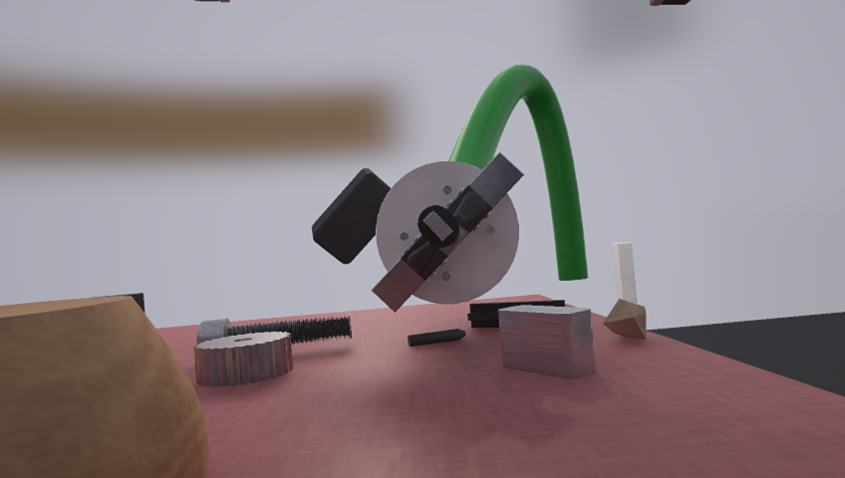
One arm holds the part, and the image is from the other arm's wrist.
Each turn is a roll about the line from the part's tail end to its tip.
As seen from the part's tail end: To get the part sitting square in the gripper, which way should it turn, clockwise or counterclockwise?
clockwise
